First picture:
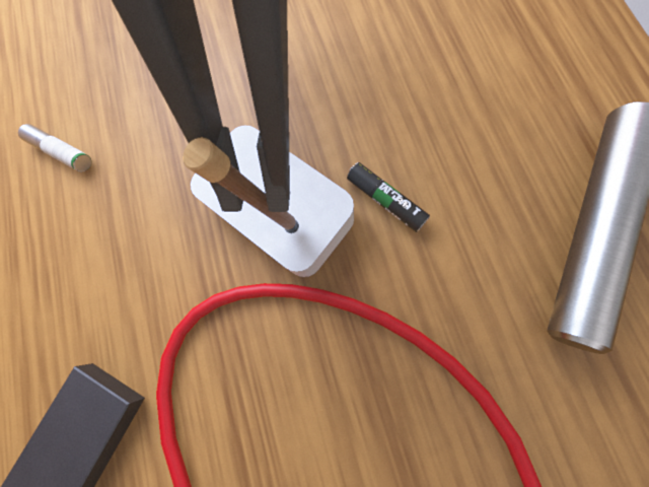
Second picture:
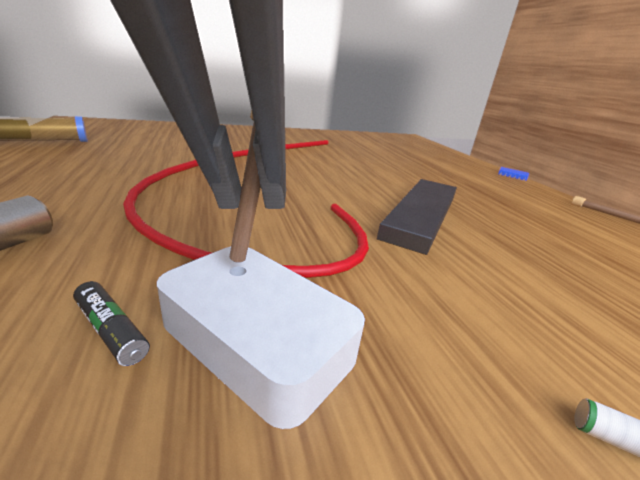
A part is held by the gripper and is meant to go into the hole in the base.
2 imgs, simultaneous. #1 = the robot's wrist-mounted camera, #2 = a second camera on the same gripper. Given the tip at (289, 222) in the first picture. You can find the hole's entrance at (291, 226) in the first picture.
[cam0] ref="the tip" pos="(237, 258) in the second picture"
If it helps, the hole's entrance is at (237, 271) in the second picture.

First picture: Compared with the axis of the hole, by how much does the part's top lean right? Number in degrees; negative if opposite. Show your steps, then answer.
Tip at (289, 222)
50 mm back along its center line: (225, 174)
If it were straight, that would be at (253, 173)
The difference has a component of 29.5 px left
At about 3.35 px/mm, that's 29.5 / 3.35 = 8.8 mm
Its top leans asin(8.8 / 50) = 10° that way, so its tip points right
Answer: -10

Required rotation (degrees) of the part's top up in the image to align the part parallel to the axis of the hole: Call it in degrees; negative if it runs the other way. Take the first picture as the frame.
-1

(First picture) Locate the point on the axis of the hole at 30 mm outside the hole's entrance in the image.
(275, 203)

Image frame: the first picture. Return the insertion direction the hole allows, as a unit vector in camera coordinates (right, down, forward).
[0.10, 0.22, 0.97]

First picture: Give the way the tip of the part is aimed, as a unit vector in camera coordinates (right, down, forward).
[0.28, 0.22, 0.94]

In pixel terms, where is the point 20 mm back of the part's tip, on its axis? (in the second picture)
(245, 214)

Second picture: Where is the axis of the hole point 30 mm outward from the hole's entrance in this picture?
(236, 203)

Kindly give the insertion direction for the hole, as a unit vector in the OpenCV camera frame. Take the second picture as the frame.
[-0.10, 0.88, 0.47]

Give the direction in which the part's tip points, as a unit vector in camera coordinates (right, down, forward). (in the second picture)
[-0.28, 0.84, 0.46]

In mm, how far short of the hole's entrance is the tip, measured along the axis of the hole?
6.0 mm

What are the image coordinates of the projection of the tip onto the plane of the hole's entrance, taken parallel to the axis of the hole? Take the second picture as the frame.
(237, 271)

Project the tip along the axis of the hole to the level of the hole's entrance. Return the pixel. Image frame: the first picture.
(291, 226)

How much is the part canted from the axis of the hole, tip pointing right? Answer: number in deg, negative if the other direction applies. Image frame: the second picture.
-10
